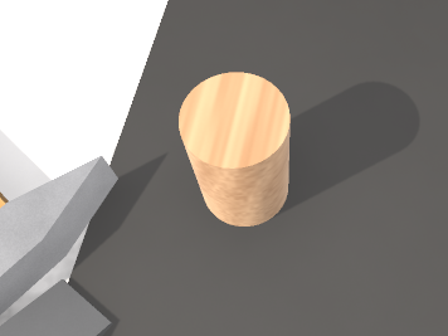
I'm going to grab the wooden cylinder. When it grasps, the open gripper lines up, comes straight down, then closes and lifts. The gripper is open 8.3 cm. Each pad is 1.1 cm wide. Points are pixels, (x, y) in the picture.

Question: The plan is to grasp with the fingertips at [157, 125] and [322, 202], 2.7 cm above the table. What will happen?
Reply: It's held firmly, and lifts cleanly.
